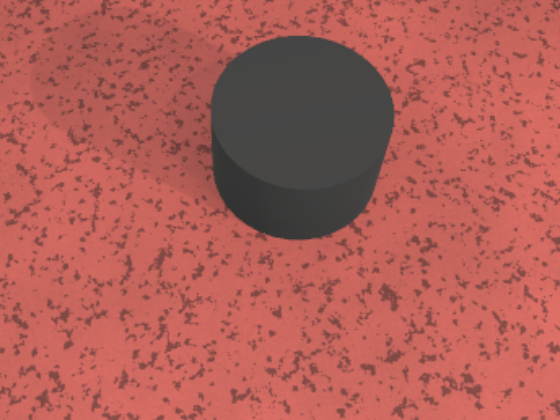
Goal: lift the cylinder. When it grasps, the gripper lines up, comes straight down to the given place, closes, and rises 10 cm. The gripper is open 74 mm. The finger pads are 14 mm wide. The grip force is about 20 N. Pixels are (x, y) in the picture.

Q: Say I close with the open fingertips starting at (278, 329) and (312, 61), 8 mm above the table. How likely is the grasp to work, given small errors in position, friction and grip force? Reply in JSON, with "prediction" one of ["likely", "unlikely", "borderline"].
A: {"prediction": "likely"}
